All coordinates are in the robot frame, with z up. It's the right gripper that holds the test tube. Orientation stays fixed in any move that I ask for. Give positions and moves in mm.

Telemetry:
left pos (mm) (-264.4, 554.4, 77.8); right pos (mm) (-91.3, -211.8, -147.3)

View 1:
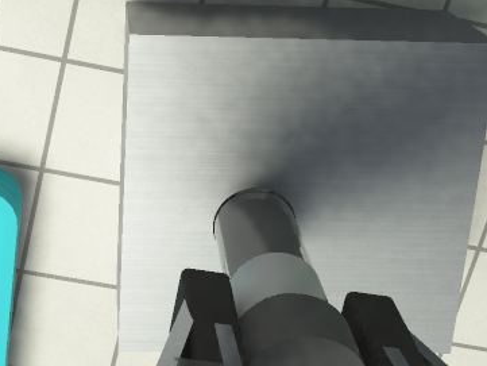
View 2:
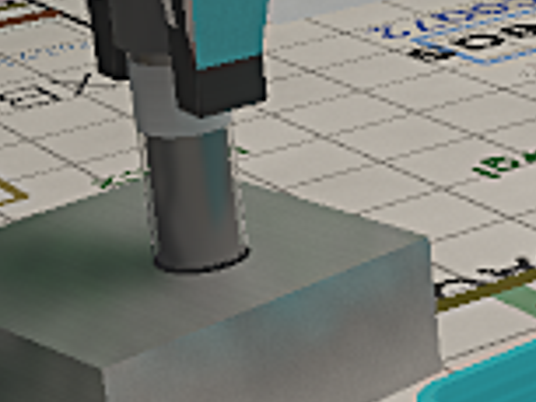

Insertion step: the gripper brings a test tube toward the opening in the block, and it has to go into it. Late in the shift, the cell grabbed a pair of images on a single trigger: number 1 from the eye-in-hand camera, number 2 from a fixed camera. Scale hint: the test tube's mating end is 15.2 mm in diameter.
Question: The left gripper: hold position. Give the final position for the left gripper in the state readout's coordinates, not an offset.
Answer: (-264.4, 554.4, 77.8)
